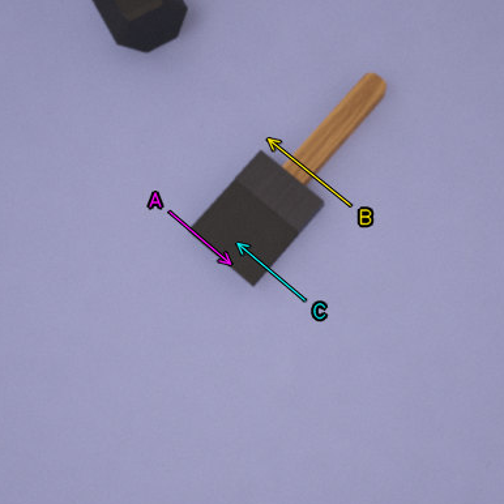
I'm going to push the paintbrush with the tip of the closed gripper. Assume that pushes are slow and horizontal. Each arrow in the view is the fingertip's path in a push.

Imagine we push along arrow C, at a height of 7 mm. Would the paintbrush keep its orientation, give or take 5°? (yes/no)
no
